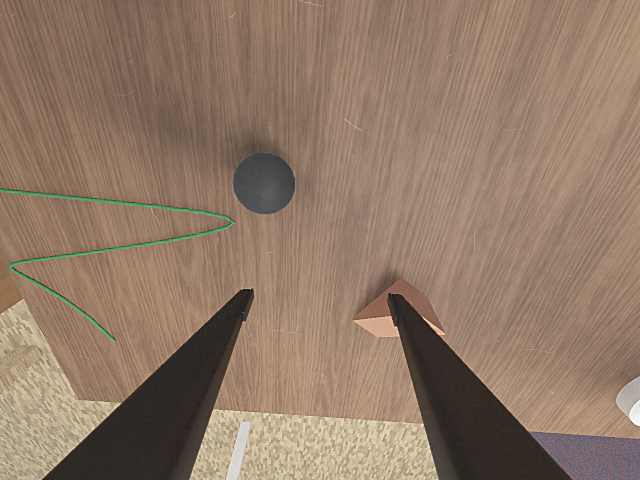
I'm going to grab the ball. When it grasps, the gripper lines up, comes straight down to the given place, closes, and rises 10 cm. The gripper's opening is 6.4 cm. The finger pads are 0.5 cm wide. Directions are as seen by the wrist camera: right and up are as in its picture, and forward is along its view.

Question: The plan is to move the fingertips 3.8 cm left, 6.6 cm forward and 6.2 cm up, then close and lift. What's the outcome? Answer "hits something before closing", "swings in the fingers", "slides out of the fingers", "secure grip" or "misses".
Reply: secure grip
